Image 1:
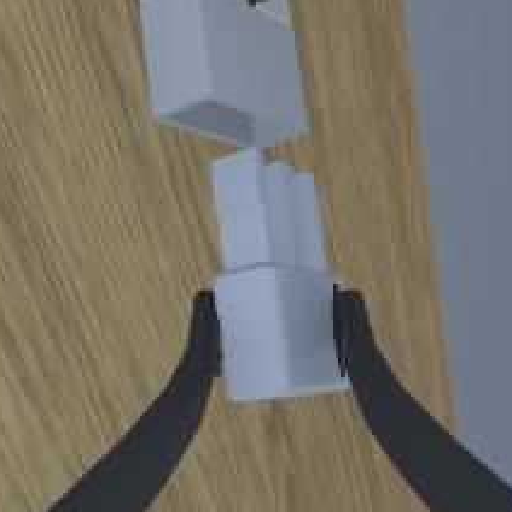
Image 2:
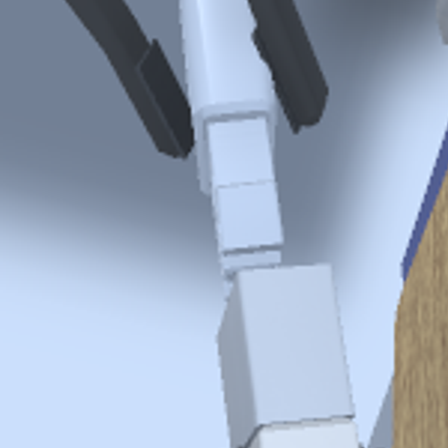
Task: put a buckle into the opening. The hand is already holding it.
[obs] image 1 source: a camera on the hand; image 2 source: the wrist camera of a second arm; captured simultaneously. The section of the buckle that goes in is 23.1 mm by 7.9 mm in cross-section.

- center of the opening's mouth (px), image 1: (235, 125)
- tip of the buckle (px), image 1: (264, 168)
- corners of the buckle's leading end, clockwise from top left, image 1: (209, 161), (254, 147), (313, 173), (272, 185)
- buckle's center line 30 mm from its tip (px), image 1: (291, 351)
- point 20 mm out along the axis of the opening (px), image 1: (252, 247)
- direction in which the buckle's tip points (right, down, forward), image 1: [-0.13, -0.97, 0.20]
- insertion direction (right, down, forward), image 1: [-0.13, -0.97, 0.20]
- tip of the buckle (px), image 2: (252, 274)
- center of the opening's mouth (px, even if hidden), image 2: (269, 304)
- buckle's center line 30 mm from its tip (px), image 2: (226, 78)
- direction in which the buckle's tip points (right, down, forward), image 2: [0.13, 0.97, -0.21]
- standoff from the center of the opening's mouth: 6.4 mm
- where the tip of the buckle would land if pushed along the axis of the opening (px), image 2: (258, 318)
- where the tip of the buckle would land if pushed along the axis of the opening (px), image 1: (258, 131)
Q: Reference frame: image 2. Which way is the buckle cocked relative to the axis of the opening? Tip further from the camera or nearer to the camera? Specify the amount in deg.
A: 0.0°
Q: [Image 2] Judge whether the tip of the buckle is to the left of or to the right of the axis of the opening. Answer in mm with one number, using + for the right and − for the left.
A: -1.7
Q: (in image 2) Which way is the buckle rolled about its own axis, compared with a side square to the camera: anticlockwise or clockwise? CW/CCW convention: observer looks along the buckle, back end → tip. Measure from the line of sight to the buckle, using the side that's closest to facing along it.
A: anticlockwise
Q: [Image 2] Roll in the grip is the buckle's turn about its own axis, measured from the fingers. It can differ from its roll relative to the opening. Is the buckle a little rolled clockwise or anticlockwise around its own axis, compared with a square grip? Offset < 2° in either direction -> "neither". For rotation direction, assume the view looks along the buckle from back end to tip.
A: anticlockwise
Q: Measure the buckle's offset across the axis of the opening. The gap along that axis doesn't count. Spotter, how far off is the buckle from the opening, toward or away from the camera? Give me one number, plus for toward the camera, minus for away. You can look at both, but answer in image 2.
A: -5.3 mm
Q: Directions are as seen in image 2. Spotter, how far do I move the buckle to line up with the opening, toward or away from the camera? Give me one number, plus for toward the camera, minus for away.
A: +5.3 mm
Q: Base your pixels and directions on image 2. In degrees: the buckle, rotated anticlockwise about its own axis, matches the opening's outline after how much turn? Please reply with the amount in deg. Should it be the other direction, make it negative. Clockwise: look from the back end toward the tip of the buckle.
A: 6.8
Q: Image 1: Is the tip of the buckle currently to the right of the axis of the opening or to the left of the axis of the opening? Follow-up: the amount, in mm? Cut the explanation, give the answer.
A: right, 3.6 mm
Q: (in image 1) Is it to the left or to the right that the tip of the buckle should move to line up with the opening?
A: left
